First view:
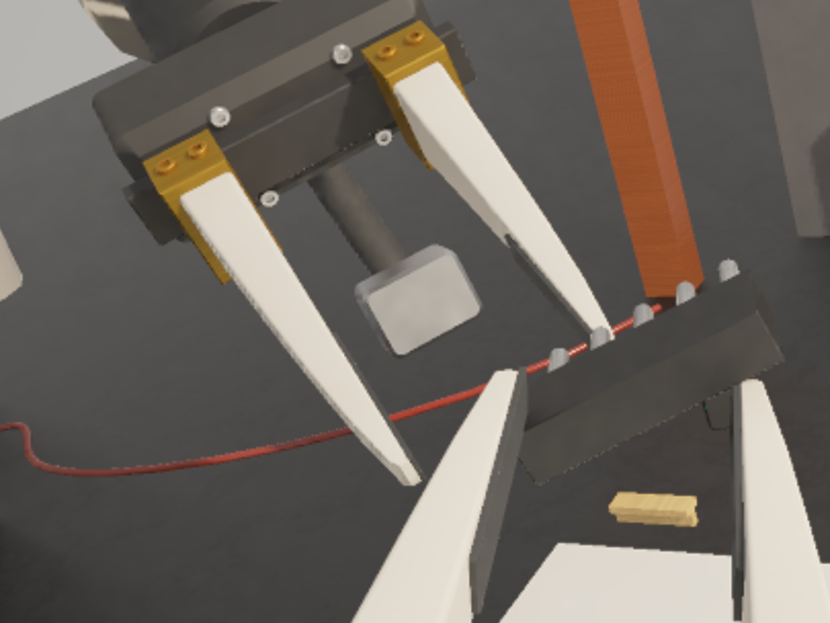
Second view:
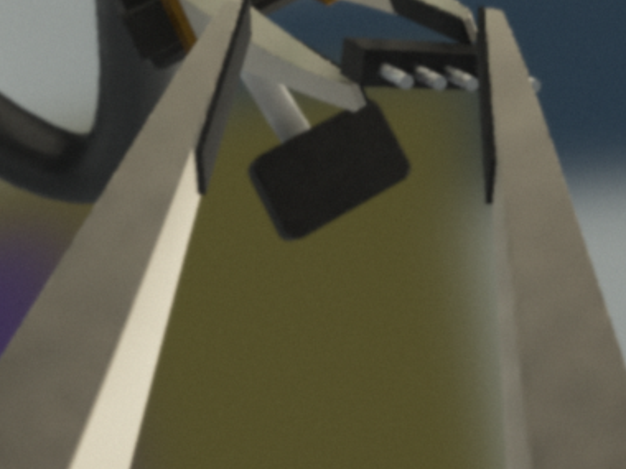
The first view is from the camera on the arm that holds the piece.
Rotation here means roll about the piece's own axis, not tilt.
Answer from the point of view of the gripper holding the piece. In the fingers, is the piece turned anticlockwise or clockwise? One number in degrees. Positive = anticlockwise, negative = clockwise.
31
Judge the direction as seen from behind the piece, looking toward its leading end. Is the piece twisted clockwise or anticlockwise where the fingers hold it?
Anticlockwise
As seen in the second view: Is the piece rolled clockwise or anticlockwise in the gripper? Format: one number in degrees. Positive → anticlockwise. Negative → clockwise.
-31
